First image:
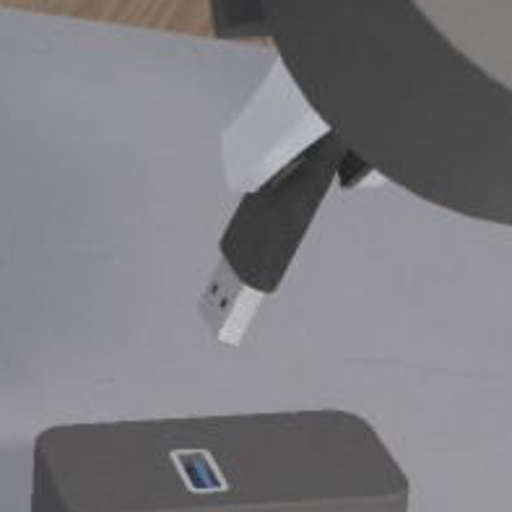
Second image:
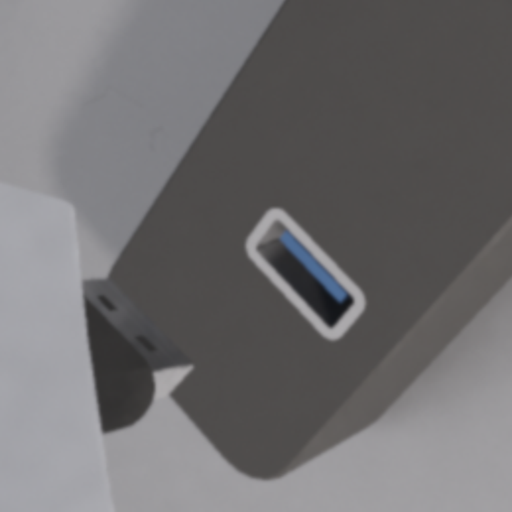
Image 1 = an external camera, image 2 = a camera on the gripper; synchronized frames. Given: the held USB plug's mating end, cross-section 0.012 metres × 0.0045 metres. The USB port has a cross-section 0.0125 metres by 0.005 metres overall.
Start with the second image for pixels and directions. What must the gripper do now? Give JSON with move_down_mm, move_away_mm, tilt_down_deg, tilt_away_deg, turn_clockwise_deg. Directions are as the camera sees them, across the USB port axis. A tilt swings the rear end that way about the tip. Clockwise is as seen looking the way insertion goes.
{"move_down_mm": 0.8, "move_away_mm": 1.0, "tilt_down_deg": 6, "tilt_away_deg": 21, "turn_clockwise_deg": 2}

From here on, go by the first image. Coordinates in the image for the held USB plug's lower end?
(216, 327)

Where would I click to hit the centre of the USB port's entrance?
(198, 470)

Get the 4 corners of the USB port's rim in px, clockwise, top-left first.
(175, 454), (202, 452), (222, 487), (194, 489)

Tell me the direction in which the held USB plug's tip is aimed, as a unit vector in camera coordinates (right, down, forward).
[-0.40, 0.88, 0.26]

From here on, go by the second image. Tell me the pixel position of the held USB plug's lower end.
(137, 337)

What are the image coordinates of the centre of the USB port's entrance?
(304, 273)

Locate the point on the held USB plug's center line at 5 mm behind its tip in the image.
(114, 340)

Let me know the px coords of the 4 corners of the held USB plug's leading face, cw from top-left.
(109, 276), (195, 364), (165, 398), (80, 310)

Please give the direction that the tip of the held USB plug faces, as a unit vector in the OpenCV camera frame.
[0.53, -0.06, 0.85]

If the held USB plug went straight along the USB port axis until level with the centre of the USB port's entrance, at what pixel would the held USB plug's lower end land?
(308, 263)

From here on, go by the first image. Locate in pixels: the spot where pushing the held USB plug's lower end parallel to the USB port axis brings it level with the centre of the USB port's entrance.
(205, 469)

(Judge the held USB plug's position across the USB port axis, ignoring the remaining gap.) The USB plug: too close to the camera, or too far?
Too far

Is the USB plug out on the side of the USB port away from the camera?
Yes
